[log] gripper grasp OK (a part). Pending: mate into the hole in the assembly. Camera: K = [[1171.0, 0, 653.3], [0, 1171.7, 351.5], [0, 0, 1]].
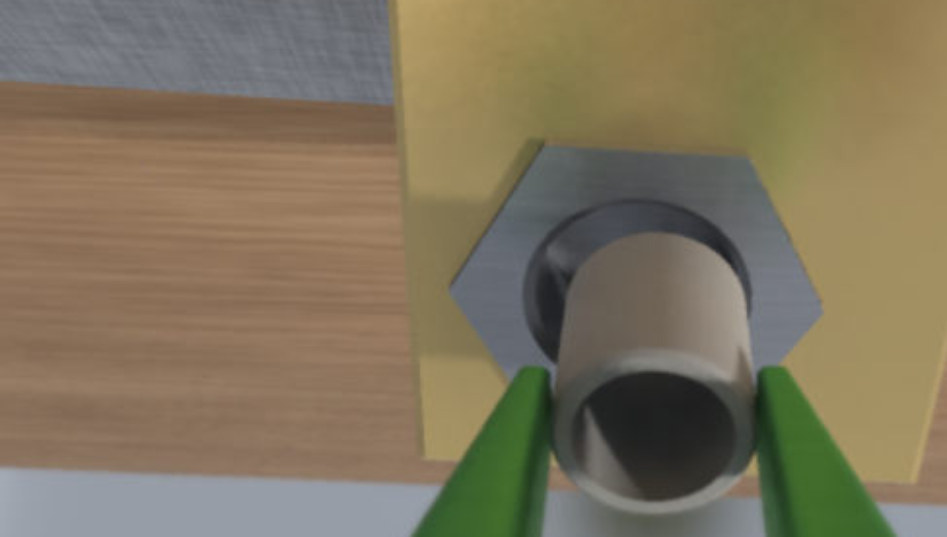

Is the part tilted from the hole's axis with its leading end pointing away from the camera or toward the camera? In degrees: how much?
0°
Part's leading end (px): [655, 312]
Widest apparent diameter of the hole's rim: 206 px
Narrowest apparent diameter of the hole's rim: 174 px
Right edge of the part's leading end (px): [745, 314]
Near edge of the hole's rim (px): [638, 209]
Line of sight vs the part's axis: 32°
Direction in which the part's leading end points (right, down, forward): [0.01, -0.56, 0.83]
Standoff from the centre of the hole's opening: 3.0 mm
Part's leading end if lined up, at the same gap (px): [636, 314]
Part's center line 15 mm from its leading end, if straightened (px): [655, 384]
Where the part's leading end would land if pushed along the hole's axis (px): [655, 299]
